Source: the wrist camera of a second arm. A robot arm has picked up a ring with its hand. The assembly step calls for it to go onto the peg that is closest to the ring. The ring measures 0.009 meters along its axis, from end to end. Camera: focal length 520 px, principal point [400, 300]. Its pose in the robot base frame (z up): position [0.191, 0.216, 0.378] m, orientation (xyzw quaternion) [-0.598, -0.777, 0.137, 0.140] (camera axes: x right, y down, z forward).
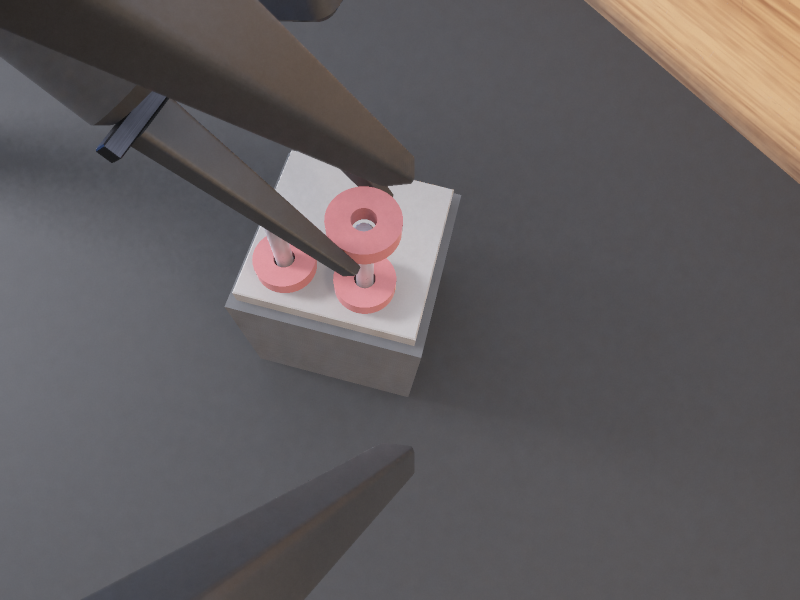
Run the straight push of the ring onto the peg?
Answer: Yes. It's lined up and straight, so push it straight on.
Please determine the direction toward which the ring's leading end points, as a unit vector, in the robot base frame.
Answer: [0.00, 0.01, -1.00]
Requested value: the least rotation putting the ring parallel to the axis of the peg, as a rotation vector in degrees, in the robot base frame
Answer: [0, 0, 0]
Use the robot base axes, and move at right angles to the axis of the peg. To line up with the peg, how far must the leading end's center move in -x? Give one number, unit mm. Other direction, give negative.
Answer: 0
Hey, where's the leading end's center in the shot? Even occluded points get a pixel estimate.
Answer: [364, 230]
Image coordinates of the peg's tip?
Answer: [363, 230]
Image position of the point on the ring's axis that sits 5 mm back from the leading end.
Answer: [364, 224]
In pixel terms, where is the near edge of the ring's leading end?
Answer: [364, 264]
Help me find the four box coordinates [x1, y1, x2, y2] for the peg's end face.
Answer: [354, 223, 372, 238]
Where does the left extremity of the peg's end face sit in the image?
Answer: [354, 231]
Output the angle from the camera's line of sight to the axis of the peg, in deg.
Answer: 30
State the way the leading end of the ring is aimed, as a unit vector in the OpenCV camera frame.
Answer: [-0.05, 0.38, 0.92]
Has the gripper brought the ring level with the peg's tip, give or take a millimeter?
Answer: yes
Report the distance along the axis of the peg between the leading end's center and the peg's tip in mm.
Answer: 0 mm
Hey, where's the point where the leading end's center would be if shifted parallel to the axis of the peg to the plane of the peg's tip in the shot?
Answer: [364, 230]
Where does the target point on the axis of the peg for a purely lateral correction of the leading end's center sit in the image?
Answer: [363, 230]
